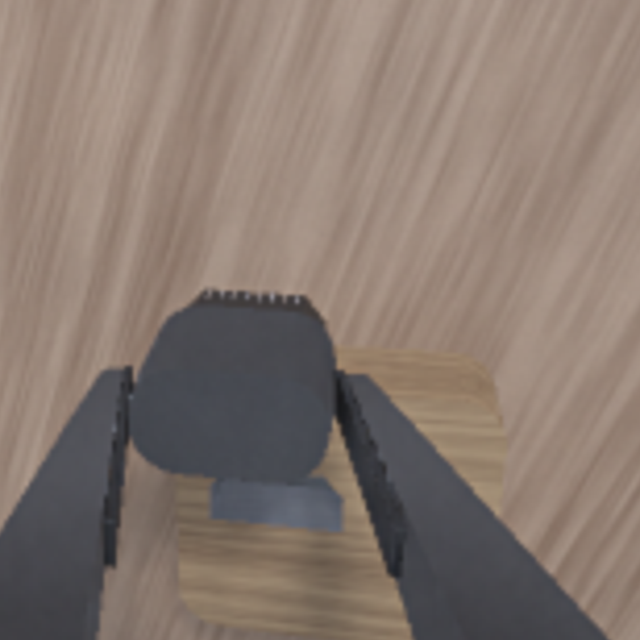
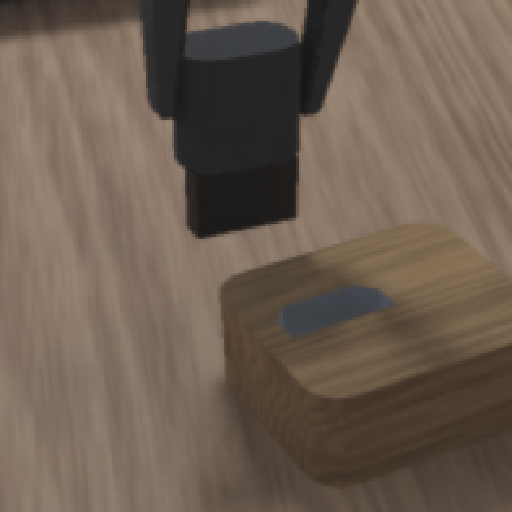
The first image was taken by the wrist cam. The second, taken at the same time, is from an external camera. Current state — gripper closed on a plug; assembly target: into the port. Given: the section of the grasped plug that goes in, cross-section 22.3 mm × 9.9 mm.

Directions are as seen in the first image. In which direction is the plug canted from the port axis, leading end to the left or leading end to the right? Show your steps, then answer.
Leading end at (252, 321)
30 mm back along its center line: (232, 401)
If it were straight, that would be at (221, 401)
The difference has a component of 10.7 px to the right
At about 7.81 px/mm, that's 10.7 / 7.81 = 1.4 mm
Its rear end leans asin(1.4 / 30) = 3° that way, so its leading end points to the left
Answer: Left
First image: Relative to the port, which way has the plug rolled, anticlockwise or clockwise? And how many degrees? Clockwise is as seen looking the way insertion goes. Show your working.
Across its leading end, its midline runs from (182, 316) to (325, 326)
Matched to the port, that would run from (182, 319) to (325, 323)
So it's rolled about 2° clockwise
Answer: 2° clockwise
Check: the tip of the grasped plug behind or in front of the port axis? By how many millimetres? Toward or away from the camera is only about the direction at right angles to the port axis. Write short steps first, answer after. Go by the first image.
The first image: leading end at (252, 321), port at (275, 498)
The second image: leading end at (238, 219), port at (332, 308)
Let g be the gap along the axis, d the offset away from the first image's camera, and s the offset to the right in the first image
s ≈ -11.4 mm
In the first image it looks -25.9 mm out along the axis: 0.52 g + 0.85 d + 0.05 s = -25.9
In the second image it looks 18.4 mm out along the axis: 0.84 g - 0.52 d + 0.13 s = 18.4
Solving: g = 3.8 mm, d = -32.1 mm
Answer: 32.1 mm in front
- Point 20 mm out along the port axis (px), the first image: (260, 565)
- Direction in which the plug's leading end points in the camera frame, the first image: [0.22, -0.35, 0.91]
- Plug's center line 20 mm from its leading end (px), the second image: (237, 126)
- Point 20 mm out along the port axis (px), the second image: (330, 216)
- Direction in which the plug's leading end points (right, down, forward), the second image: [-0.03, 0.75, 0.66]
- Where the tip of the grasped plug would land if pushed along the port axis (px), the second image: (239, 236)
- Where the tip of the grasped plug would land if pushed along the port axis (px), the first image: (256, 313)
